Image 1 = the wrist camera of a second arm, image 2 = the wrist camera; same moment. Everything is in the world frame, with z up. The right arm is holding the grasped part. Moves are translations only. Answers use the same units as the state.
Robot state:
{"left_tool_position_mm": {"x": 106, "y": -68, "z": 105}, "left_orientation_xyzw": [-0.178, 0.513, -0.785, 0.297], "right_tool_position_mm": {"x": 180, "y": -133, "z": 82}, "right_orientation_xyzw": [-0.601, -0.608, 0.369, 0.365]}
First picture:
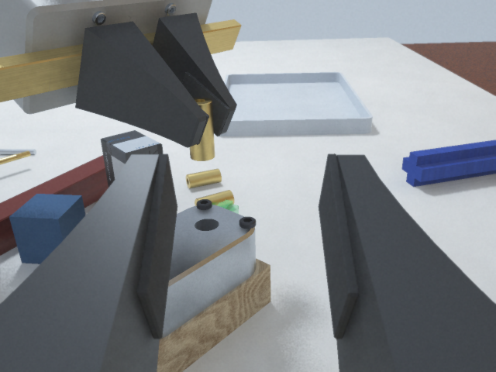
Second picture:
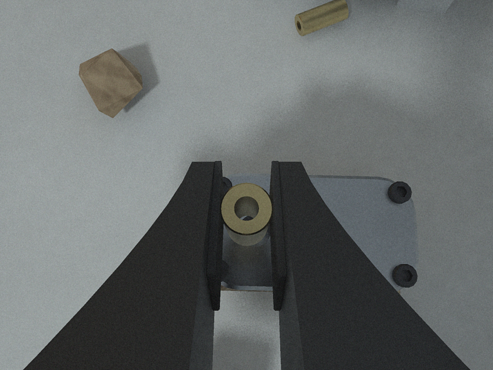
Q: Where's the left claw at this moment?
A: {"x": 106, "y": -68, "z": 105}

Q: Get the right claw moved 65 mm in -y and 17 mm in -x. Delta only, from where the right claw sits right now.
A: {"x": -17, "y": -65, "z": 0}
